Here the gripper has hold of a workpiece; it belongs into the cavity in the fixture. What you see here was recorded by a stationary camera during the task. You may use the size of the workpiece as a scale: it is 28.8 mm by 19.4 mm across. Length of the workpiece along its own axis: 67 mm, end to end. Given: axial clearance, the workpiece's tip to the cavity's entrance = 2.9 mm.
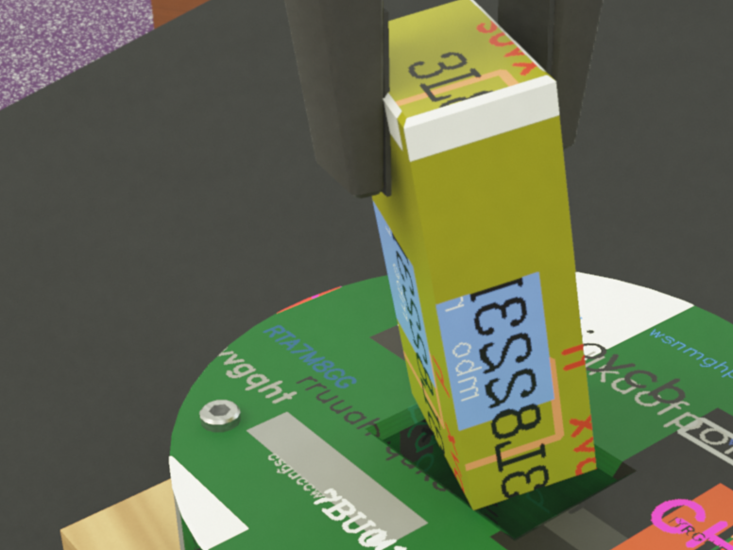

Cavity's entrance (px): [496, 449]
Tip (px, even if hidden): [499, 432]
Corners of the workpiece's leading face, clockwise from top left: [418, 397], [519, 364], [589, 470], [477, 508]
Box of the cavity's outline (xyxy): [382, 382, 618, 528]
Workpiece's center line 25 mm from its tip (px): [479, 307]
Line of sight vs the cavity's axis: 53°
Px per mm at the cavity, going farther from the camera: 3.9
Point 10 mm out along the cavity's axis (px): [497, 396]
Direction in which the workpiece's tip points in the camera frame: [0.20, 0.81, 0.55]
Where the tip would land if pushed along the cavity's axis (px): [499, 447]

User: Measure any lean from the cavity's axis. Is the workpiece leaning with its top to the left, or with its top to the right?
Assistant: Top to the left

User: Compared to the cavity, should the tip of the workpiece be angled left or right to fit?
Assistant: Left.

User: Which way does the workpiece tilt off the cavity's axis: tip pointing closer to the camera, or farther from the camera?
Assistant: Farther

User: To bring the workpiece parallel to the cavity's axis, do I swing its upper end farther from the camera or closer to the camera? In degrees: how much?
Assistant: 7° farther

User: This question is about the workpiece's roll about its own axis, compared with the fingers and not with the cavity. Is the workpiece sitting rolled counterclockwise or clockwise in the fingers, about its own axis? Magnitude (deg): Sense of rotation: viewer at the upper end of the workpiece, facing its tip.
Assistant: 9° clockwise

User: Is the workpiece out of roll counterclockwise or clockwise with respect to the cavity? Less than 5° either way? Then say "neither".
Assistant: Clockwise

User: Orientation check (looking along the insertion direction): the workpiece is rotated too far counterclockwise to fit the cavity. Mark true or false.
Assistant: False
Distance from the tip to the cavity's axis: 1 mm
